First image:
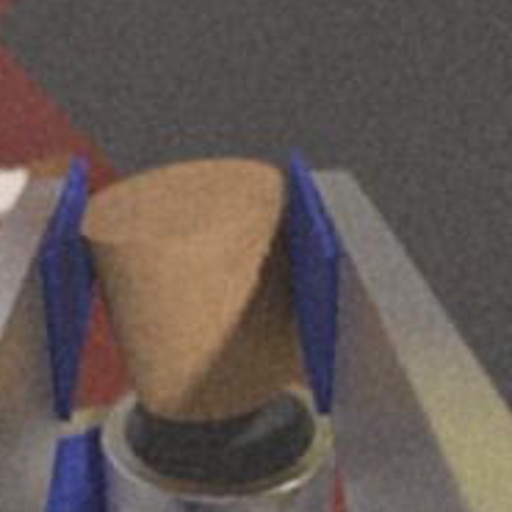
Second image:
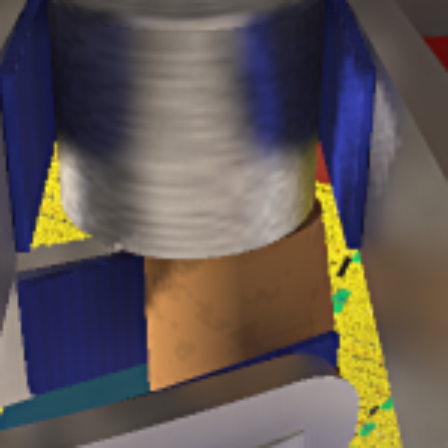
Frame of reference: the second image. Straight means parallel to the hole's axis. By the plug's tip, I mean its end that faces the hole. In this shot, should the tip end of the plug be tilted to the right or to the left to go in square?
It should be tilted to the right.

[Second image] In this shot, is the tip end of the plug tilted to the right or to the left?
It's tilted to the left.

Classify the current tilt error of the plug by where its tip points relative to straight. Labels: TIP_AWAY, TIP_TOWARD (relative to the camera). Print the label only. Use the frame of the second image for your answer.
TIP_AWAY

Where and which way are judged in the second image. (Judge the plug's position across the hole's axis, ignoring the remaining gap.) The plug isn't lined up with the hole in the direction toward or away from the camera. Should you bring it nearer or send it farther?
Nearer

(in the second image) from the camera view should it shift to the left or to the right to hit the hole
to the left

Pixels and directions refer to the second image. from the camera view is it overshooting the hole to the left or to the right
to the right
